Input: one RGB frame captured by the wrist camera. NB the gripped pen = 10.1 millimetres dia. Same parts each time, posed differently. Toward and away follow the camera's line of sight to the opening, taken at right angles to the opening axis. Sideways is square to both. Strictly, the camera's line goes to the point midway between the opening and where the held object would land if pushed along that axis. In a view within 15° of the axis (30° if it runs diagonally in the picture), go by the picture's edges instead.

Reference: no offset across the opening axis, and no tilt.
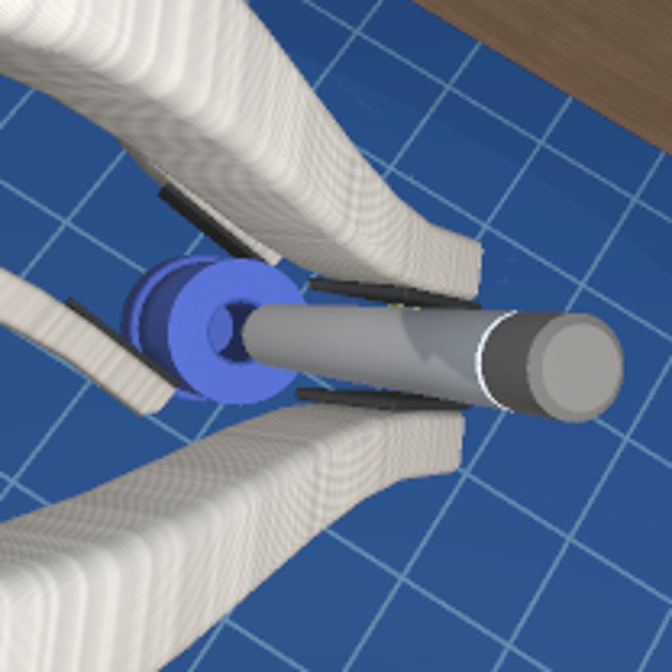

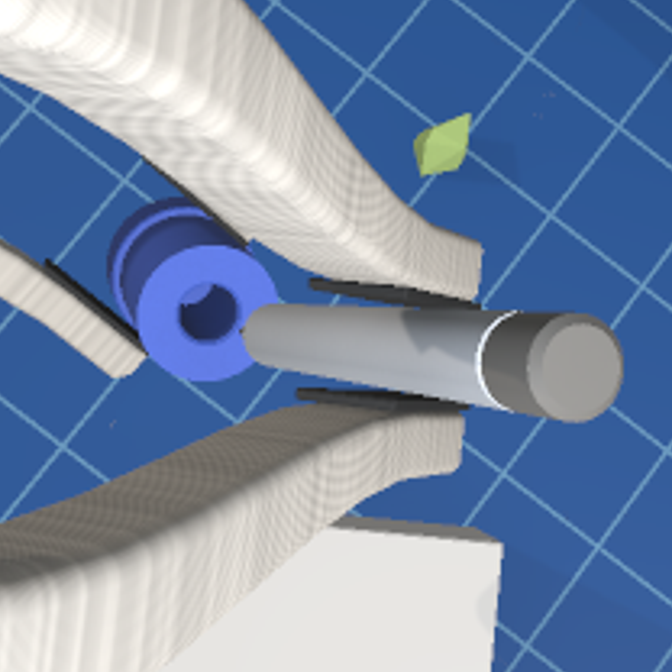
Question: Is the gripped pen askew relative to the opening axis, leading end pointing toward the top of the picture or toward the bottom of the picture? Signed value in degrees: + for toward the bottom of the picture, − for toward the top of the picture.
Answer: 14
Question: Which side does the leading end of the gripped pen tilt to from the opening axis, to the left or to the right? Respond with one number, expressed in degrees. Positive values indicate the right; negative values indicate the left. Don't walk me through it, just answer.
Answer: -5
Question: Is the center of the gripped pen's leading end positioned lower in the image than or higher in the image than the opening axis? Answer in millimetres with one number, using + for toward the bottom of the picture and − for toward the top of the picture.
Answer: 0.7
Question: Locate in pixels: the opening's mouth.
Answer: (209,314)
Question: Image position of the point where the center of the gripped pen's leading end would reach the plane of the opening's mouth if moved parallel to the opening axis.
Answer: (231,315)

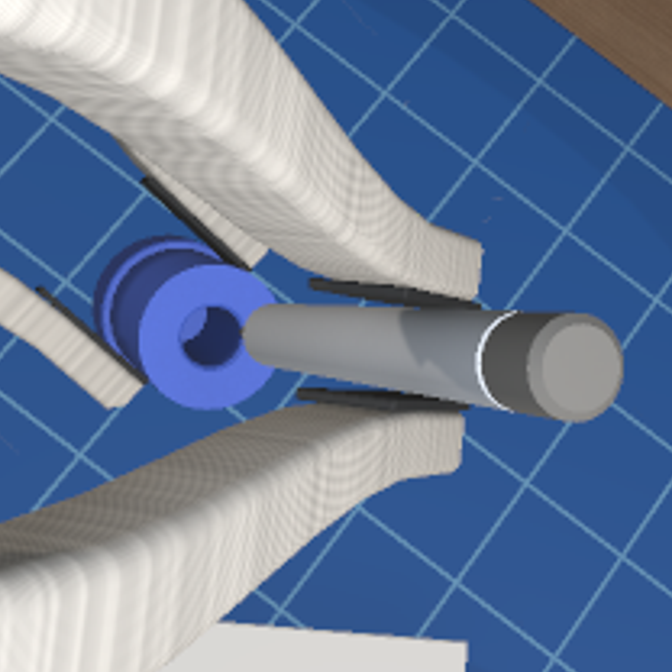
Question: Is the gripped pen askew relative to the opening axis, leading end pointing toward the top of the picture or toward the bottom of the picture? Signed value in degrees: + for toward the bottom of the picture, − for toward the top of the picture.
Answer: 7
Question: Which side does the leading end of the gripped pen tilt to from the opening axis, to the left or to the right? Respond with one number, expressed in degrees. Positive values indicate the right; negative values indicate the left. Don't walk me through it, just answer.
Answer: 0
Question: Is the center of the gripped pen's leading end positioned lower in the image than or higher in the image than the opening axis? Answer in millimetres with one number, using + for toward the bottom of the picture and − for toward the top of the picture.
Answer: -0.8
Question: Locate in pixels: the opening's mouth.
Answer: (212,337)
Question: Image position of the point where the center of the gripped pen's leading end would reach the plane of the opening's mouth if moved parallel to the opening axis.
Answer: (240,330)

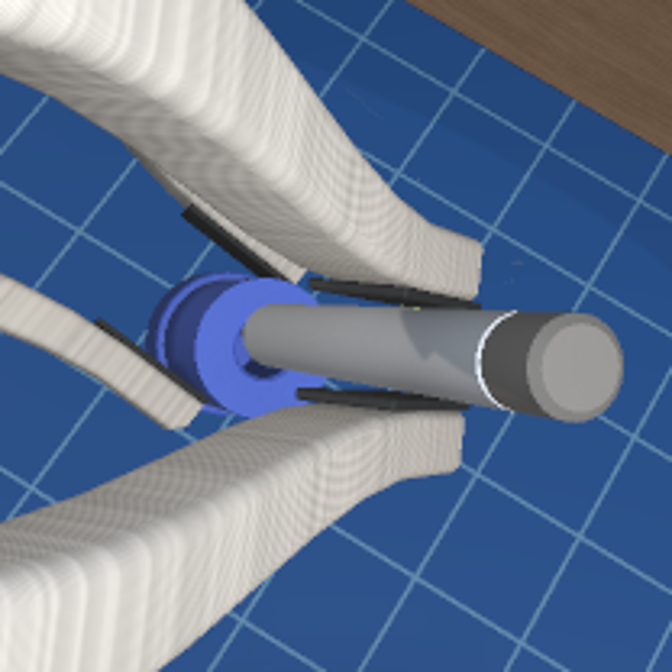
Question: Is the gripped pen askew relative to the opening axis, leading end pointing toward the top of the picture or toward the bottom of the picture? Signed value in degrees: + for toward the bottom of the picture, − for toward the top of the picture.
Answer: 0
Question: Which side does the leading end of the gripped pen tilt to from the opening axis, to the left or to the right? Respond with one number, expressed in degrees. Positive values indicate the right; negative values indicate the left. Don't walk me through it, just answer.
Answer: 0
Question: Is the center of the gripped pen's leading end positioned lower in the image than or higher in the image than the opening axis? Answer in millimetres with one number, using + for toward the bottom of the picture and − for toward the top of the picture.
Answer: -3.3
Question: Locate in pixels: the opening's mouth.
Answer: (265,348)
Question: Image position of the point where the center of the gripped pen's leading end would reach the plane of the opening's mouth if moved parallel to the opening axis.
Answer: (232,330)

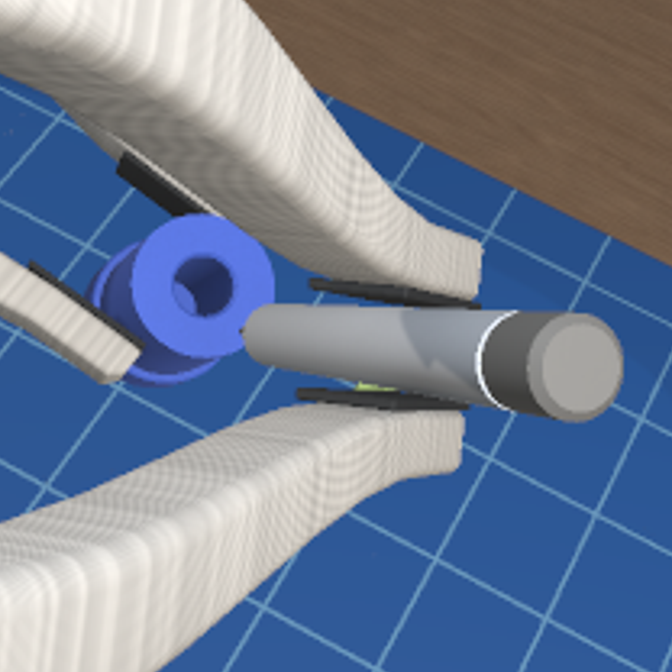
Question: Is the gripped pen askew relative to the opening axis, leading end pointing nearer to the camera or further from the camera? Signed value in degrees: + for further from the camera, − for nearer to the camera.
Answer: 6
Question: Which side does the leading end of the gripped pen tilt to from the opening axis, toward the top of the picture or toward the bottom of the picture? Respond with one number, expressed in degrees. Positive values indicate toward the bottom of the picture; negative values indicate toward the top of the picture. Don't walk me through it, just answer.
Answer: -7
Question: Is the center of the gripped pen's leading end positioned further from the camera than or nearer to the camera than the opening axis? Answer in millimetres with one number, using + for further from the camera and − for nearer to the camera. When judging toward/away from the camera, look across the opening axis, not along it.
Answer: 1.1
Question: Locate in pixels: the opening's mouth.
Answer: (204,285)
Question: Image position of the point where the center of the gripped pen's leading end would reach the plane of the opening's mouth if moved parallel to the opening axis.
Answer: (238,333)

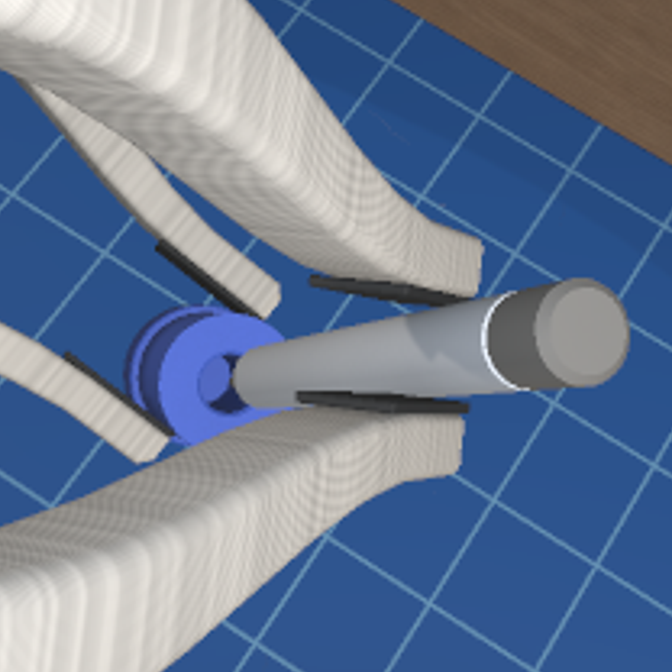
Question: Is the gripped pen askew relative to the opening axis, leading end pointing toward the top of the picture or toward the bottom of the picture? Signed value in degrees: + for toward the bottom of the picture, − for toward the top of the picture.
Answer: 5
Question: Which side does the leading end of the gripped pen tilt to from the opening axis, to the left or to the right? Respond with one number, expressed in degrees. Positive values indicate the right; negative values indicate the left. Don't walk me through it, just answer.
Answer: -4
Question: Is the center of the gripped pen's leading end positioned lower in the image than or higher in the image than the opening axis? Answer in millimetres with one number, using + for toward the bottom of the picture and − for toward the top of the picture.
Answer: -0.9
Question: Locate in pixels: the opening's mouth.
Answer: (230,383)
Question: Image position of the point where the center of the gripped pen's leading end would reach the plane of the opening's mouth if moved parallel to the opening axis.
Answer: (219,378)

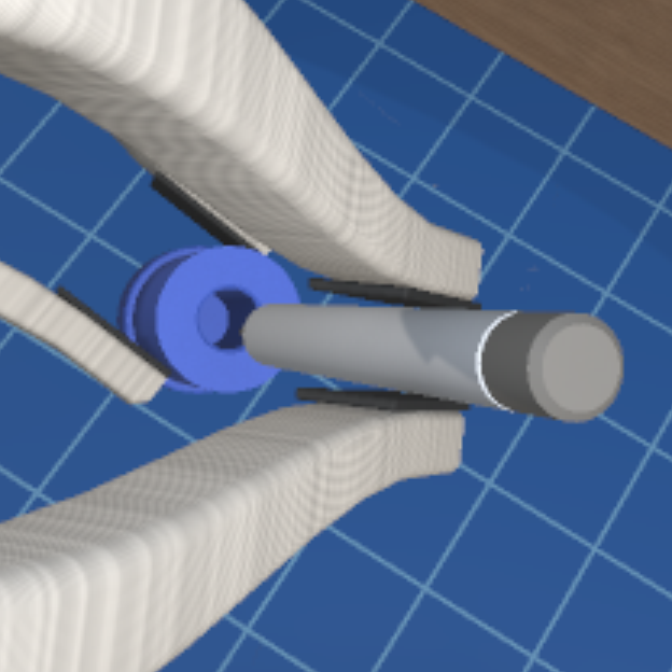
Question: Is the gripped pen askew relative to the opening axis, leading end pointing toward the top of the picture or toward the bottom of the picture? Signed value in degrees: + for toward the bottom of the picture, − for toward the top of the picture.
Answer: -1
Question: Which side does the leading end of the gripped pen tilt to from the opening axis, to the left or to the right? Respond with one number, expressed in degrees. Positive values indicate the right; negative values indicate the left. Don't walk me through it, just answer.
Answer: -2
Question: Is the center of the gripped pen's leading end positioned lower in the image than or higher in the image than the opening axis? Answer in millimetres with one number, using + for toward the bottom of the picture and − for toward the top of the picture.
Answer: 2.2
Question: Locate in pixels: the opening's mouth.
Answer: (230,319)
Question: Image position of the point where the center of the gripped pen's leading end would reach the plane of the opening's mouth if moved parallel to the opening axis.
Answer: (241,331)
